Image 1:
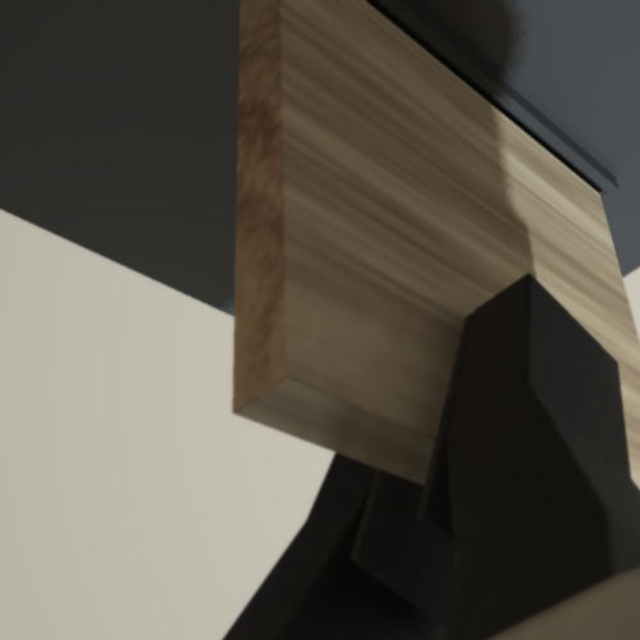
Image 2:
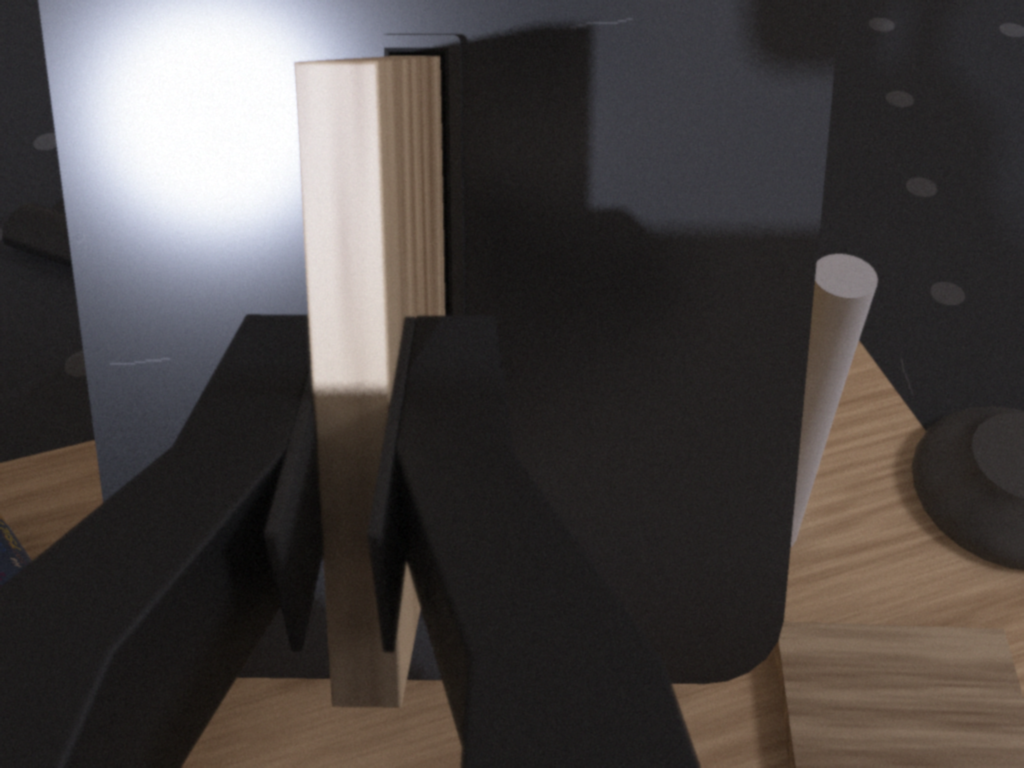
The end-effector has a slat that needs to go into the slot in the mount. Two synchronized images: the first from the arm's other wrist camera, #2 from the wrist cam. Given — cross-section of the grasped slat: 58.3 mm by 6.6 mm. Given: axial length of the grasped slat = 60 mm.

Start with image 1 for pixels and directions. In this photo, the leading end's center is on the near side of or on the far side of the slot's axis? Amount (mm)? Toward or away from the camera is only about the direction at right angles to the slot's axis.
near side, 0.2 mm
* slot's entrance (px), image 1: (447, 97)
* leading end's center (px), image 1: (448, 97)
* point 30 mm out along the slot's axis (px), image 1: (476, 266)
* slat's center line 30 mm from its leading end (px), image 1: (475, 267)
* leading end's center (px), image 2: (420, 273)
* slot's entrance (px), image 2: (421, 272)
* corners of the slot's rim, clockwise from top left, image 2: (387, 51), (444, 51), (451, 467), (401, 467)
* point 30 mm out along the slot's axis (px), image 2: (394, 326)
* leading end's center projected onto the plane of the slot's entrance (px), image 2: (421, 273)
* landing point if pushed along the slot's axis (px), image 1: (447, 96)
